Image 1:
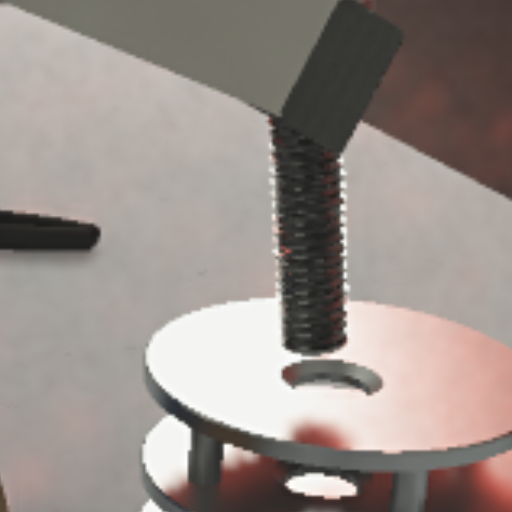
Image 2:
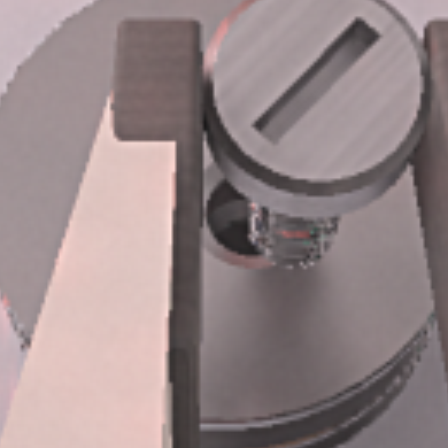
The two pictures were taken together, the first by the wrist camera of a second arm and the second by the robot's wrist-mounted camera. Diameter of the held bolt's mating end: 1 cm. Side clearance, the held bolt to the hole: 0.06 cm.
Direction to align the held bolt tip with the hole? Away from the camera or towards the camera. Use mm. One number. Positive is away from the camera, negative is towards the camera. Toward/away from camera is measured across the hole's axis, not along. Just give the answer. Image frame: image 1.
6
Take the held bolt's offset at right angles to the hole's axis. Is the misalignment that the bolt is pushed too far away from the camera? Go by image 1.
No
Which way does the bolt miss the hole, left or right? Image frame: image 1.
left
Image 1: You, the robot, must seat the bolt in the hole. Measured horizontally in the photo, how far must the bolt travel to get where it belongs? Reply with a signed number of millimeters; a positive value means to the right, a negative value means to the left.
+3 mm
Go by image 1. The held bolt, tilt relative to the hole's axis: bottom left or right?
right
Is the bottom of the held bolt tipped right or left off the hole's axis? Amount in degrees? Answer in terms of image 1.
7 degrees right
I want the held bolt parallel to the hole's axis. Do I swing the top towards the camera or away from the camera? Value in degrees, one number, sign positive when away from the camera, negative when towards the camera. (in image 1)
3
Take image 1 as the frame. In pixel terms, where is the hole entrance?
[332, 378]
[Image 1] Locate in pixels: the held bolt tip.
[314, 343]
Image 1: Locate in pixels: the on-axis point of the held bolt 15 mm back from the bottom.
[310, 240]
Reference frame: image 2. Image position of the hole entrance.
[252, 208]
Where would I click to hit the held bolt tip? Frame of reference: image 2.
[291, 227]
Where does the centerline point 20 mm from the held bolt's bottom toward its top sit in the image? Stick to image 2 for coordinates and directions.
[300, 177]
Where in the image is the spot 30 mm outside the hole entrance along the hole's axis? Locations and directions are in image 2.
[258, 94]
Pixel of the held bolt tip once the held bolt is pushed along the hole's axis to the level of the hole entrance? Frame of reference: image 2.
[288, 250]
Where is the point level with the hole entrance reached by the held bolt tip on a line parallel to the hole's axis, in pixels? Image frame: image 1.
[309, 392]
